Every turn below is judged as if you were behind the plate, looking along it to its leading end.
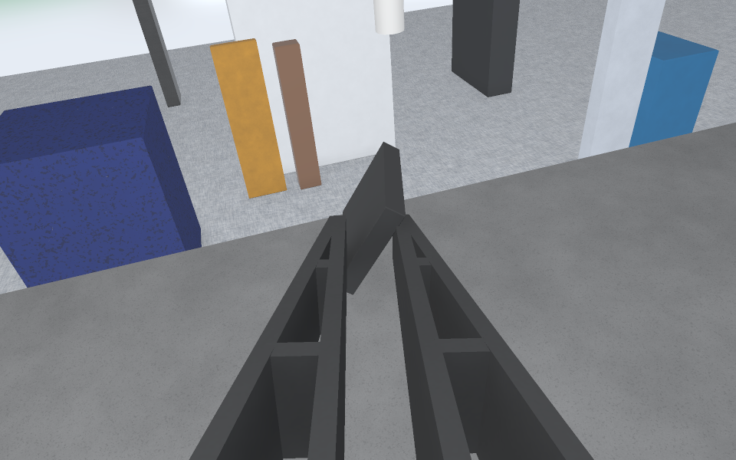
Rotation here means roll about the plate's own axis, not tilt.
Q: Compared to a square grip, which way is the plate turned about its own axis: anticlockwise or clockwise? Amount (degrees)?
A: 28° clockwise
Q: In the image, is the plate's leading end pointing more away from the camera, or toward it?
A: Away
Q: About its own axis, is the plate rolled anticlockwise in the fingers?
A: No
